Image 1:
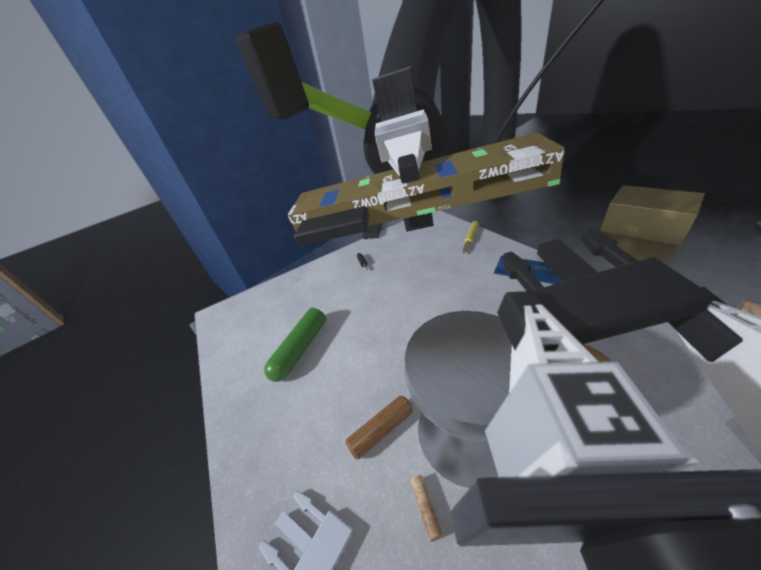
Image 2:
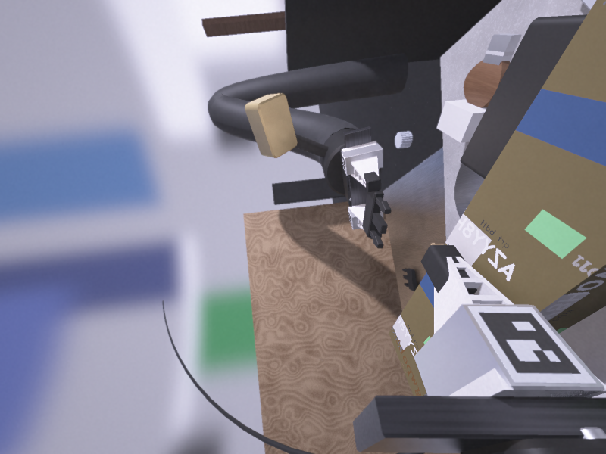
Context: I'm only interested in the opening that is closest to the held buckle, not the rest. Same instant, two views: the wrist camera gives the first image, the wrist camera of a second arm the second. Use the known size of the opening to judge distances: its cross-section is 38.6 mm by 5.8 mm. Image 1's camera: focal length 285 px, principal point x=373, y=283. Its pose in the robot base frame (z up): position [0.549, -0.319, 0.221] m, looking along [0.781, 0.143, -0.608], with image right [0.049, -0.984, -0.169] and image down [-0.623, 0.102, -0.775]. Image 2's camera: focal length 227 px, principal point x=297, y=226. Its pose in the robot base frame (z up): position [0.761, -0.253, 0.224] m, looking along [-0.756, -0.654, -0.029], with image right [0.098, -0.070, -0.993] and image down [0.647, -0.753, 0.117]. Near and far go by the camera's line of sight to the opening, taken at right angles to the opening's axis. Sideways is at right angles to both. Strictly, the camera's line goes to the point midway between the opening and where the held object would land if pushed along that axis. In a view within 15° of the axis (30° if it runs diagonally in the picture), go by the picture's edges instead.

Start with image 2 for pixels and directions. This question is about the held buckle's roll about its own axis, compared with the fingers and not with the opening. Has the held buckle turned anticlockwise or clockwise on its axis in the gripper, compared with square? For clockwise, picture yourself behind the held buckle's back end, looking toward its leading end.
Anticlockwise

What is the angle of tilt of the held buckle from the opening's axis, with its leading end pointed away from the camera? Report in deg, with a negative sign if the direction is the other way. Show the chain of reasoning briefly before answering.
Leading end at x=384, y=229
30 mm back along its center line: x=372, y=211
If it were straight, that would be at x=370, y=206
The difference has a component of 5.2 px further from the camera
At about 0.88 px/mm, that's 5.2 / 0.88 = 5.9 mm
Its back end leans asin(5.9 / 30) = 11° that way, so its leading end points nearer to the camera
Final answer: -11

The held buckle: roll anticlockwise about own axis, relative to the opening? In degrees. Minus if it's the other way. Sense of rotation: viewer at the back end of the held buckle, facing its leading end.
-1

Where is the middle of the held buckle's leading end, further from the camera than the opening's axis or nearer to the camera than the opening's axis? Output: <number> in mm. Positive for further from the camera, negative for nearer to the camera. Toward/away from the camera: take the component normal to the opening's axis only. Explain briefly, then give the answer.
Image 2: leading end at x=384, y=229, opening at x=416, y=311
Image 1: leading end at x=546, y=245, opening at x=511, y=177
Let g be the gap along the axis, d the offset away from image 2's camera, and s the offset to the right in image 2
s ≈ 6.4 mm
In image 2 it looks 57.0 mm out along the axis: 0.92 g - 0.39 d + 0.01 s = 57.0
In image 1 it looks 27.8 mm out along the axis: 0.47 g + 0.83 d + 0.29 s = 27.8
Solving: g = 60.6 mm, d = -3.1 mm
Final answer: -3.1
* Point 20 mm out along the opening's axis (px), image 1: x=525, y=191
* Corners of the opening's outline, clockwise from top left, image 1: x=473, y=180, x=551, y=162, x=550, y=173, x=473, y=191
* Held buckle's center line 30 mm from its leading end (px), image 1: x=608, y=301
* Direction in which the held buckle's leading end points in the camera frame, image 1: [-0.15, -0.65, 0.74]
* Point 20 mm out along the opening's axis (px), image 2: x=400, y=281
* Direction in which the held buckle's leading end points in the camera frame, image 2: [0.01, 0.50, -0.86]
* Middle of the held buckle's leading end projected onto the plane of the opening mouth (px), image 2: x=427, y=304
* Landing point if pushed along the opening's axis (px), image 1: x=498, y=186
